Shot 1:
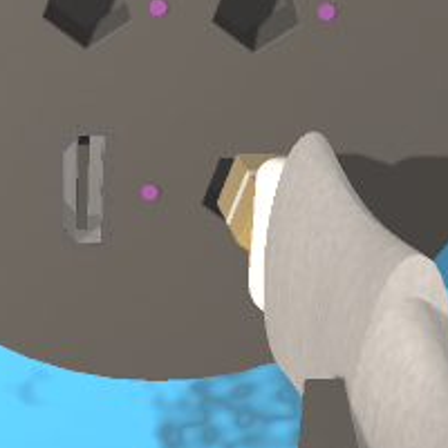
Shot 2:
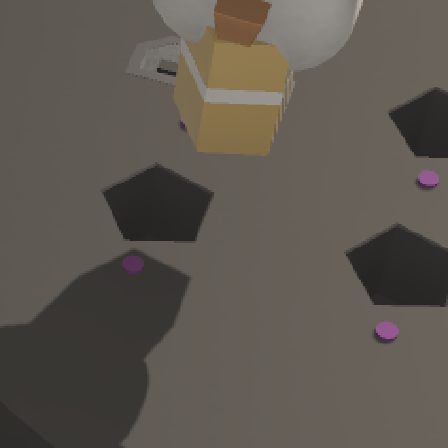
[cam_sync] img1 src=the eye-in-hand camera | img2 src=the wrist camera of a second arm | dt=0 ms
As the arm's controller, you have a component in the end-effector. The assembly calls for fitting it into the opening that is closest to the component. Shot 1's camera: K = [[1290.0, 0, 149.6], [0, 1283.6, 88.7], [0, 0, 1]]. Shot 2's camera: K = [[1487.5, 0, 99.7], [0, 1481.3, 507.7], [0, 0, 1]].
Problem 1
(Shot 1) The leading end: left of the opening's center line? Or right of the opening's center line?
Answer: right
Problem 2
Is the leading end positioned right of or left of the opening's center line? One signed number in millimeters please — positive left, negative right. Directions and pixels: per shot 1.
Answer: -2
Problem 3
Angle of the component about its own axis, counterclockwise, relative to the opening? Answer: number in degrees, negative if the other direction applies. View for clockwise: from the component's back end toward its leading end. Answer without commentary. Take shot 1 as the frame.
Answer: -1
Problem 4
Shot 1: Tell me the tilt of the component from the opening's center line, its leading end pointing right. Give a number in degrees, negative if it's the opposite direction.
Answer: -5
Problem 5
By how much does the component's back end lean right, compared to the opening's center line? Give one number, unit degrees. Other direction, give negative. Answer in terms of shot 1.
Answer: 5
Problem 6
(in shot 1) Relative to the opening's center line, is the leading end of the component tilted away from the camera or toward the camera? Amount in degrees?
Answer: away, 1°
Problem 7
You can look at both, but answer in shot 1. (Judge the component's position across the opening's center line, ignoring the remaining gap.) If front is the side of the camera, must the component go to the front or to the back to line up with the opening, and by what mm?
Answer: To the back, 5 mm.
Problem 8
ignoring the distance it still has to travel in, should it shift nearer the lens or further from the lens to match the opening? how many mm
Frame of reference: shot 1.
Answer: further from the lens, 5 mm
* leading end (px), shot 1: (260, 188)
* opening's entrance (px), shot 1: (244, 192)
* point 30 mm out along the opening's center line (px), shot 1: (282, 304)
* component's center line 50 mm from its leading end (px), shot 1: (397, 407)
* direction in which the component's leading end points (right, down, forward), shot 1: [-0.13, -0.26, 0.96]
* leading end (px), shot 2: (230, 118)
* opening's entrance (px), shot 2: (157, 205)
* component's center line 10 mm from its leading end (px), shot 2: (247, 30)
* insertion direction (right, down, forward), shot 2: [-0.04, 0.55, 0.84]
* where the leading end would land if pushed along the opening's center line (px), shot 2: (215, 218)
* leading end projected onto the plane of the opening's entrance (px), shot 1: (246, 151)
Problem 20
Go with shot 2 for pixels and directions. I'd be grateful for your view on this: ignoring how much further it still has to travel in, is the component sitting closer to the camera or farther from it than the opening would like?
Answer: closer
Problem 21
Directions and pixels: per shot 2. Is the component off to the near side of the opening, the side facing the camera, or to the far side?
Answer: near
